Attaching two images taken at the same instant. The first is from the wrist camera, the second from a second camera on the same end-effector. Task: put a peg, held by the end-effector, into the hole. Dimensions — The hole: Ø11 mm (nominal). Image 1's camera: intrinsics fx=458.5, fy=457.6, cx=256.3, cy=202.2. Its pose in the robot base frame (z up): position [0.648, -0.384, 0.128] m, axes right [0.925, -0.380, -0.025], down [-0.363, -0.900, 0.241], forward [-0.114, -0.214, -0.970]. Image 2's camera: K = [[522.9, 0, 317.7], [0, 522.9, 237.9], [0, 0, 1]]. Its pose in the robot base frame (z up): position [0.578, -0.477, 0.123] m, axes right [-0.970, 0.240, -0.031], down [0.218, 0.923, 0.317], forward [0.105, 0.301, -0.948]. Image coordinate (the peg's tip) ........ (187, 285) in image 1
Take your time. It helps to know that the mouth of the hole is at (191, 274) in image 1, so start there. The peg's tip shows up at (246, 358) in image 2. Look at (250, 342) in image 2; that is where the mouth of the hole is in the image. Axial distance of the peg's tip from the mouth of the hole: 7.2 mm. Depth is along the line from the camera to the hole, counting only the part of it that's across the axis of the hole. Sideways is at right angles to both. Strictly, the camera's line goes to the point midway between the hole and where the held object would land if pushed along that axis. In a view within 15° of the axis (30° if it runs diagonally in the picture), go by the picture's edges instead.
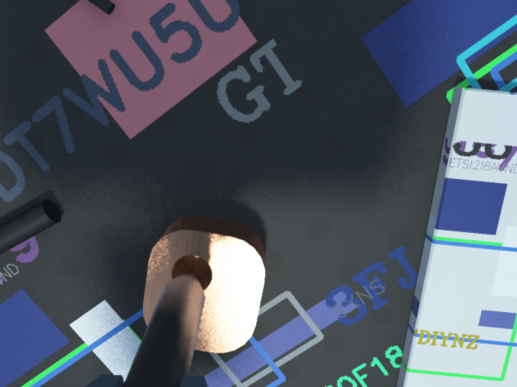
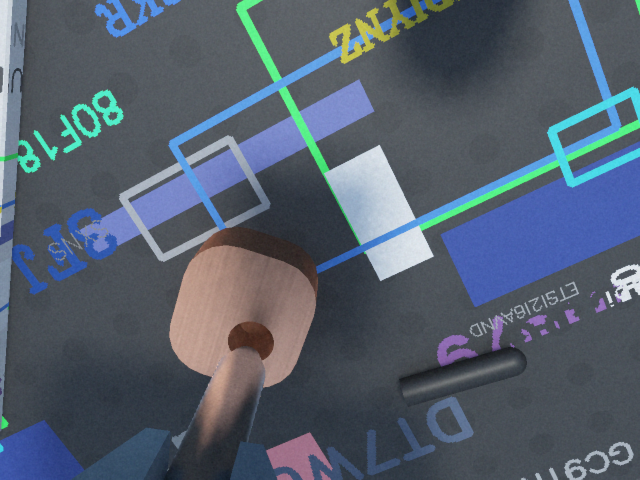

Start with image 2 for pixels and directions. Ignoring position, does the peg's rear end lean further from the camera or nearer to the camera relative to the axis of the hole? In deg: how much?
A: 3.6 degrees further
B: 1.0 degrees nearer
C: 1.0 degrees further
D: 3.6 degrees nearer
D
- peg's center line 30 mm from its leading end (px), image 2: (215, 443)
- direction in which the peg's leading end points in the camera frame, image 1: [0.00, -0.31, 0.95]
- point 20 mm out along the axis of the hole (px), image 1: (177, 309)
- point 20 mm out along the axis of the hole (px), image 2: (235, 392)
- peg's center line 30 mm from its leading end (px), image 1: (163, 360)
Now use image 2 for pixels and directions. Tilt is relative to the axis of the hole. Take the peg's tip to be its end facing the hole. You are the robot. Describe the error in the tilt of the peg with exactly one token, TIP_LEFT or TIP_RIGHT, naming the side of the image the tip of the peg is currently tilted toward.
TIP_RIGHT
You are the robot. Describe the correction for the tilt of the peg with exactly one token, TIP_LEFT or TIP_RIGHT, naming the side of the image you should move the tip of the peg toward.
TIP_LEFT
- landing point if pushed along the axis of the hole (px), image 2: (251, 342)
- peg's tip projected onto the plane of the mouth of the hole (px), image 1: (191, 274)
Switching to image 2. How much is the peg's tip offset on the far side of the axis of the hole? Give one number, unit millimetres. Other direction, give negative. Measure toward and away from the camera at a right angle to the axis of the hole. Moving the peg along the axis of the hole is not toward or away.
+0.1
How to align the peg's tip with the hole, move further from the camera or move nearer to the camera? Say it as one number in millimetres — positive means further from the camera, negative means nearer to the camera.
-0.1
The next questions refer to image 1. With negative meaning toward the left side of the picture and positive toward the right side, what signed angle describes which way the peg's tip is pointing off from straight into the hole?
-2.6°
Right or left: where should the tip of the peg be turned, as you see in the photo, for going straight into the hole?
right
